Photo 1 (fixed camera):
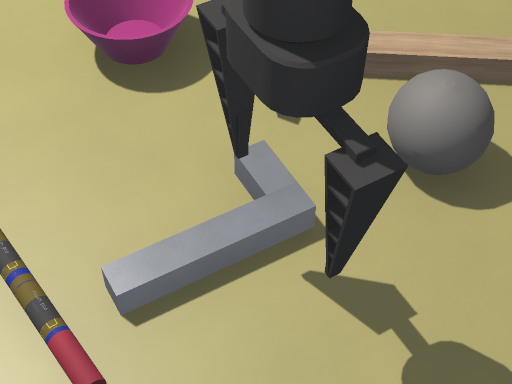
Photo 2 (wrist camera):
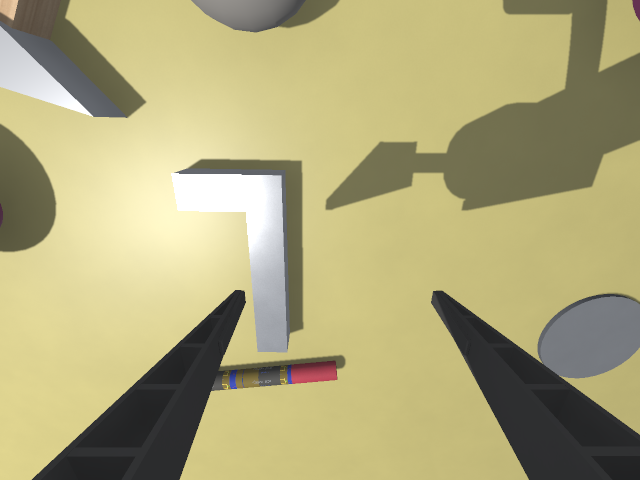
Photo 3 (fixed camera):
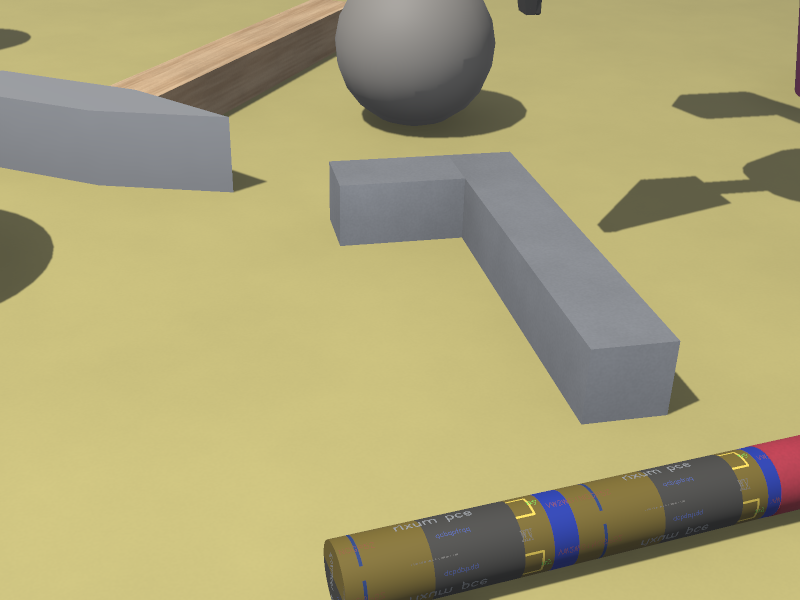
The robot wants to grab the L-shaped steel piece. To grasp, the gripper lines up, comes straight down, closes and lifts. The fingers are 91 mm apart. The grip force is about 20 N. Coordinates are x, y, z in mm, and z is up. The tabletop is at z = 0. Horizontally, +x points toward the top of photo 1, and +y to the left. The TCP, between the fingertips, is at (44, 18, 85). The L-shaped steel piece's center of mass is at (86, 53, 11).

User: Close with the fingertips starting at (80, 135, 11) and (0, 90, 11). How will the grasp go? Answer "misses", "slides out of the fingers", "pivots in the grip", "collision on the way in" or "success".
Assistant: pivots in the grip
